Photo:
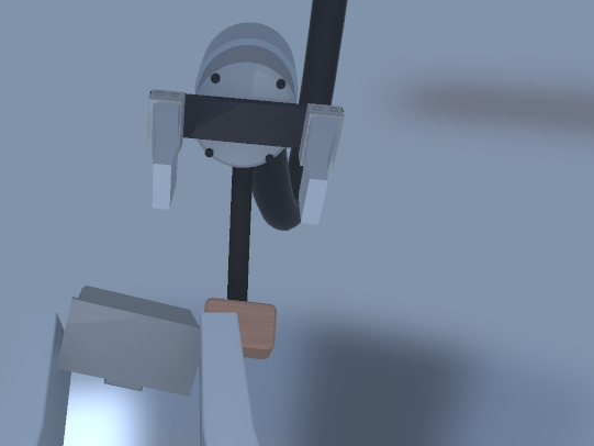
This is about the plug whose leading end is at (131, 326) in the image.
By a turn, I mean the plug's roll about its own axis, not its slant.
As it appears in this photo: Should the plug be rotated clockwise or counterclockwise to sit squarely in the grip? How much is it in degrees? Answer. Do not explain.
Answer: Counterclockwise, 14.5°

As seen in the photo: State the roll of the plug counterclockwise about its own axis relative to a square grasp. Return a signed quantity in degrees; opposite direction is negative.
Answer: -14.5

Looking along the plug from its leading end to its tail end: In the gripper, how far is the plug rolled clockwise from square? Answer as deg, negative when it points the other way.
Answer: -14.5

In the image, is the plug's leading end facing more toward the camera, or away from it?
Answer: Away
